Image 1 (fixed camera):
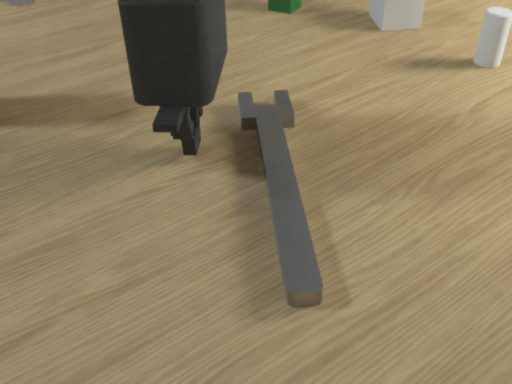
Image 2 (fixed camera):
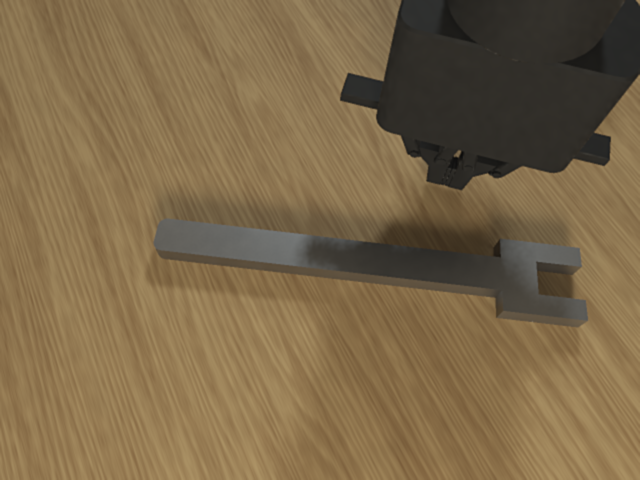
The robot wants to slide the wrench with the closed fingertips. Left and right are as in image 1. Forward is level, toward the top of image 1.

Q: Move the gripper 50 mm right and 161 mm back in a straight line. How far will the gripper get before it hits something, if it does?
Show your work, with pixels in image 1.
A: Path of the gripper's tip: (192, 147) to (264, 323)
Height above the table: 5 mm to 5 mm
Nothing is in the way.
Answer: All the way
